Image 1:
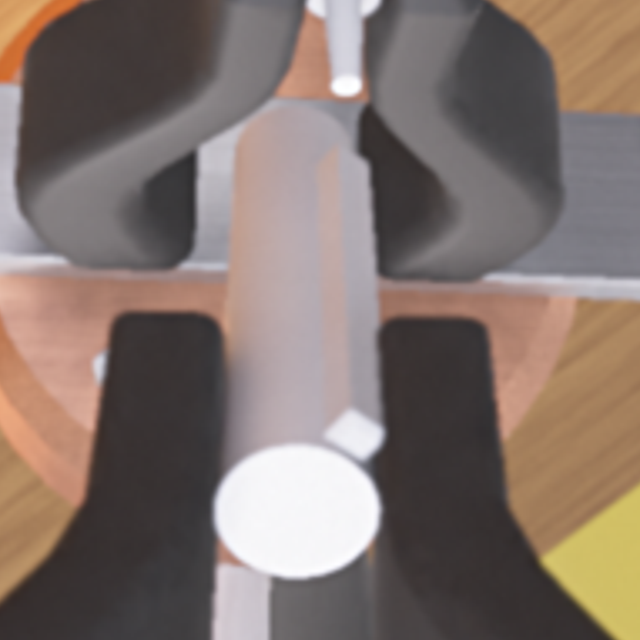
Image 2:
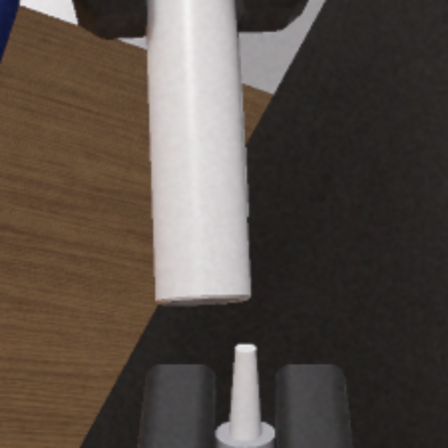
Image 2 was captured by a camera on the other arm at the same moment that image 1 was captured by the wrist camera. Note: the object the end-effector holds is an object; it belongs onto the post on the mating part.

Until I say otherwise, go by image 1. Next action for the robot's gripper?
Swing the object's back end 25° farther from the camera, pivoting on its leading end. Shift the object 4.5 mm right and 1.4 mm closer to the camera. Then guide it straight on.
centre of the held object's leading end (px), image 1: (293, 156)
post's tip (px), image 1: (346, 85)
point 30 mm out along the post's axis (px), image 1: (361, 418)
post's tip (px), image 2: (245, 348)
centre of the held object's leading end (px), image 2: (203, 301)
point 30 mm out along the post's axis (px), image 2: (246, 64)
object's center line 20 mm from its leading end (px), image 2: (195, 110)
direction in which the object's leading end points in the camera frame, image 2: [0.06, 0.97, -0.24]
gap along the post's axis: 5.9 mm
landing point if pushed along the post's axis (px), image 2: (203, 356)
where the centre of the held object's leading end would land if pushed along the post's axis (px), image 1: (292, 98)
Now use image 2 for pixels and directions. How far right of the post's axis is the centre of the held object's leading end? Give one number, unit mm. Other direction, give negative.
-4.3
